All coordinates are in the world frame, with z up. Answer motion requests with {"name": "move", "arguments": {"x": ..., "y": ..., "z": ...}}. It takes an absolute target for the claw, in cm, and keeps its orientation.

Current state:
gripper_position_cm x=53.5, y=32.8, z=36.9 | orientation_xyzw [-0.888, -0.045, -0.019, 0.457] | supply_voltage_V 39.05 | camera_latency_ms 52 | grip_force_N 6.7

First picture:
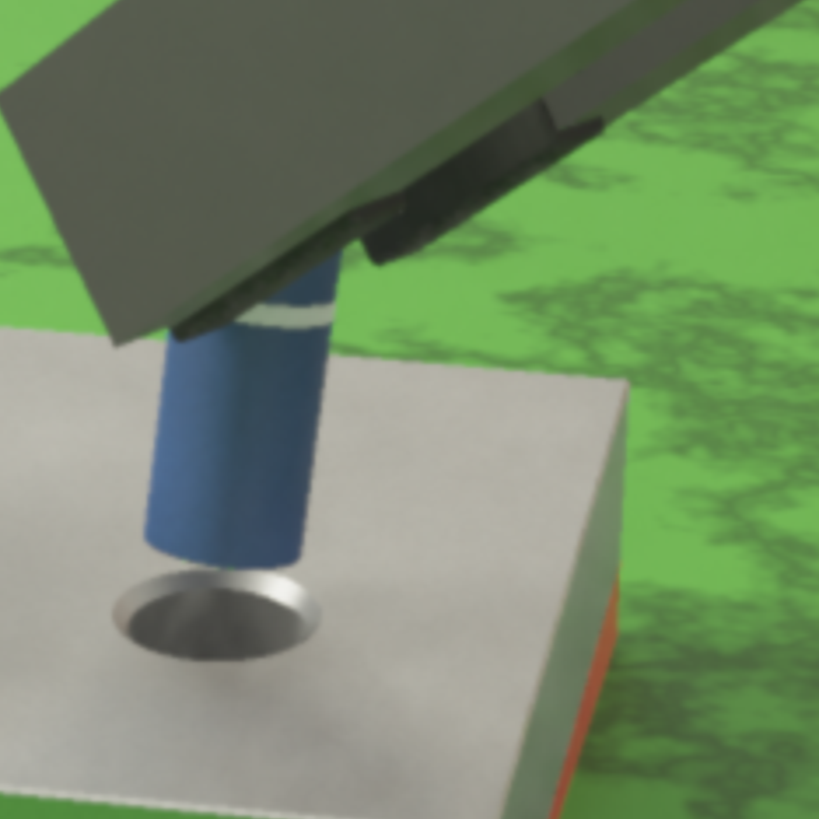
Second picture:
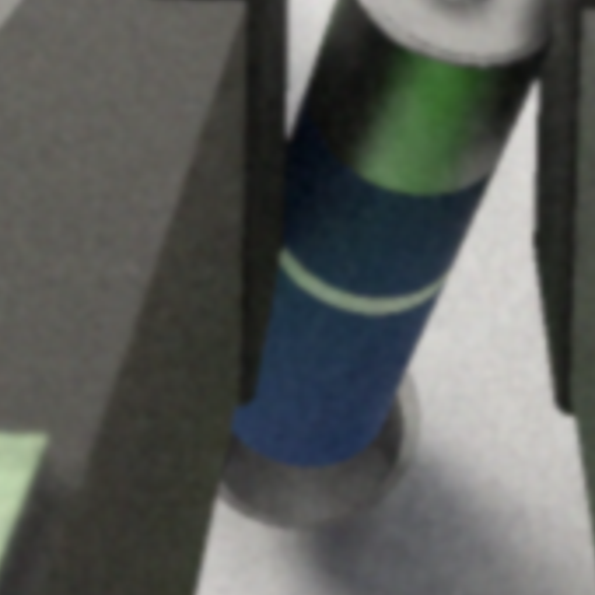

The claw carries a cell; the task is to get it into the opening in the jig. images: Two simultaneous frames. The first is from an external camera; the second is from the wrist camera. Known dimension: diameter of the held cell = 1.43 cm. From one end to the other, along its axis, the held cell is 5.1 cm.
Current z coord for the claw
36.9
